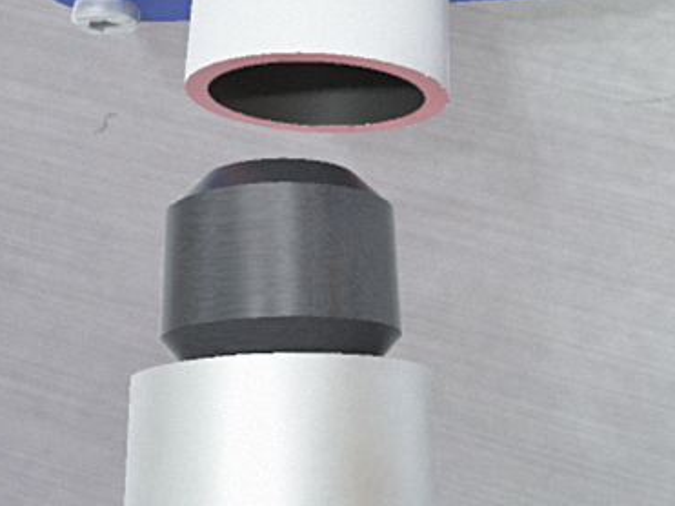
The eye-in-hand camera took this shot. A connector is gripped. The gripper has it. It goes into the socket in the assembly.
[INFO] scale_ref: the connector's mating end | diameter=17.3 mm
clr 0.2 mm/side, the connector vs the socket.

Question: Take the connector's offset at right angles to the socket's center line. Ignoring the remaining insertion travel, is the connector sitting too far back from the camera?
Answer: No.
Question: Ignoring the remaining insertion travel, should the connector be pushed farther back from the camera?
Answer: Yes.
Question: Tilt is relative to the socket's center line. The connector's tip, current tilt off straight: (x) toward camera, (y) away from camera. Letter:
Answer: y
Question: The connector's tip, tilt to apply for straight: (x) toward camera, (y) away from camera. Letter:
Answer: x
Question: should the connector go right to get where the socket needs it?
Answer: yes
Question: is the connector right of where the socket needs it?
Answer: no
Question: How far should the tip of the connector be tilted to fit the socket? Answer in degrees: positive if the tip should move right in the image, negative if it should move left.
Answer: +4°
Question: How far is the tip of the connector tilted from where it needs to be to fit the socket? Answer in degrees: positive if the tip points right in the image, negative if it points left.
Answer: -4°
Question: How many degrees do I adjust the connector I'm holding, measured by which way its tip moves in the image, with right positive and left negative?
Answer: 4°
